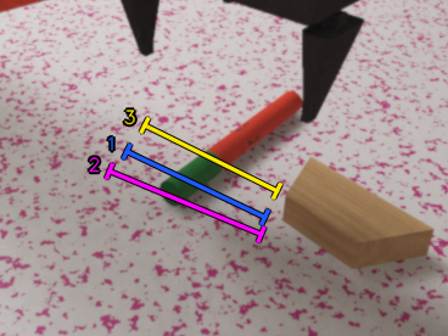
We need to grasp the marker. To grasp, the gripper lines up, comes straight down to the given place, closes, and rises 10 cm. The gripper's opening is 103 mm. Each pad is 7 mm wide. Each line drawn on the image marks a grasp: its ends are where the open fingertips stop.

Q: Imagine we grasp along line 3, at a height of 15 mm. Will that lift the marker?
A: No
